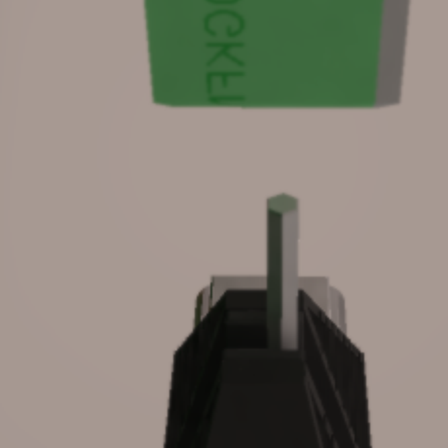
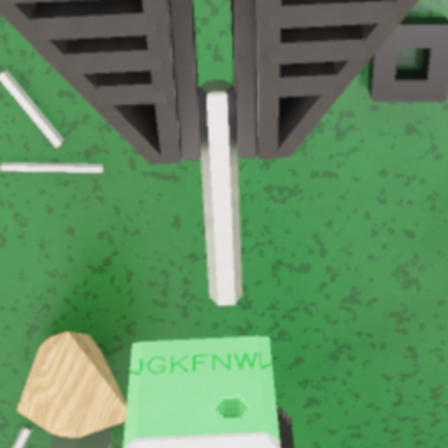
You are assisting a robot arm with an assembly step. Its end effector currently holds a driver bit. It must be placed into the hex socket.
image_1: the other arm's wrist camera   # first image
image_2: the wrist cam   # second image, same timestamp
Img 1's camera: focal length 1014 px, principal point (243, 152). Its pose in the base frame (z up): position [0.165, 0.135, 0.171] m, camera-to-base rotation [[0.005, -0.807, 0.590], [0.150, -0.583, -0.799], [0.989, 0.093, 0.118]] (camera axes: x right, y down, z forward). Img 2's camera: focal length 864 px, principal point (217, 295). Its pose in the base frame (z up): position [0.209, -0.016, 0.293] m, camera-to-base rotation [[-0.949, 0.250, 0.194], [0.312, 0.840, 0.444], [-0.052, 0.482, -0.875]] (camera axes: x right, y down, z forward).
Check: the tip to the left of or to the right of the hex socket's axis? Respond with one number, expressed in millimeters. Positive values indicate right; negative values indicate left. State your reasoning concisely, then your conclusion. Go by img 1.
Tip at (282, 203), hex socket at (320, 82)
Gap along the axis ≈ 17.1 mm
Pushed straight in, it lands at (284, 82)
Its miss has a component of 36.5 px left
Scale that way ≈ 9.36 px/mm
Offset = 36.5 / 9.36 = 3.9 mm
Answer: -3.9
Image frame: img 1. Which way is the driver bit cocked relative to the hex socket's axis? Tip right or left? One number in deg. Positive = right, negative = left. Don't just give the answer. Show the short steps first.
Tip at (282, 203)
20 mm back along its center line: (282, 320)
If it were straight, that would be at (281, 319)
The difference has a component of 0.5 px right
At about 7.72 px/mm, that's 0.5 / 7.72 = 0.1 mm
Its rear end leans asin(0.1 / 20) = 0° that way
Answer: 0
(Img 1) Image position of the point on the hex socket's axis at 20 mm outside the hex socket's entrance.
(315, 221)
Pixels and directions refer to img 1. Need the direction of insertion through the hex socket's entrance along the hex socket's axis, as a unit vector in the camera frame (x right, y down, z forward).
[-0.02, -0.79, -0.62]
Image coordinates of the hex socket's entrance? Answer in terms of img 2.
(231, 406)
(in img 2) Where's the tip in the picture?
(225, 297)
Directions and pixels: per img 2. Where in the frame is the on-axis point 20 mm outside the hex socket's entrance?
(225, 298)
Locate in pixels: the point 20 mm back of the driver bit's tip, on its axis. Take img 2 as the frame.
(219, 168)
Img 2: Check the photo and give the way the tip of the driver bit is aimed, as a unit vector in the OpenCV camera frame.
[0.04, 0.78, 0.62]
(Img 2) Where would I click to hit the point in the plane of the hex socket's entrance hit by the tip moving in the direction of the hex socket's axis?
(231, 388)
